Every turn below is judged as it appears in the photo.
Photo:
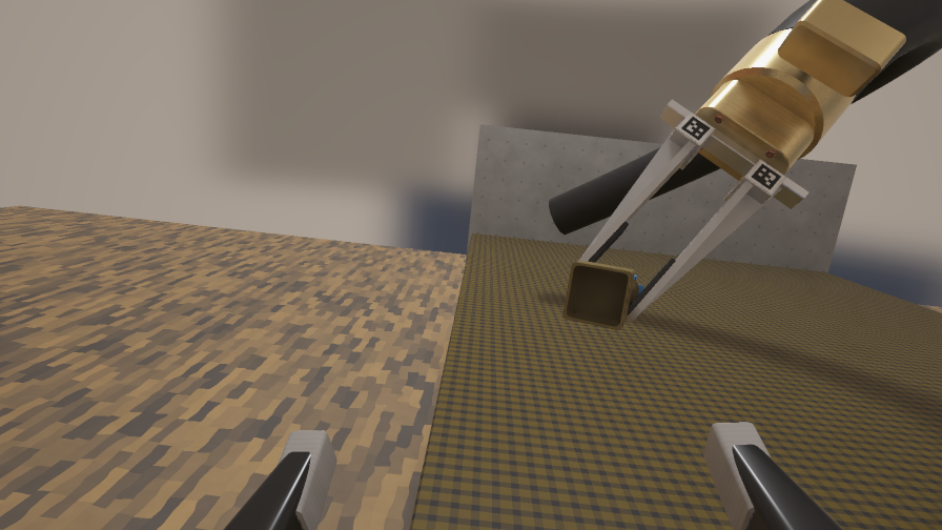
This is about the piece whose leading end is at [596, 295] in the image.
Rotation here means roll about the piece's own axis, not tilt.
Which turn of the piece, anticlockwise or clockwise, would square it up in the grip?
Clockwise
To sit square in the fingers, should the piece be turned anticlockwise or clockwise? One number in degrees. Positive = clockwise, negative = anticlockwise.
29.9
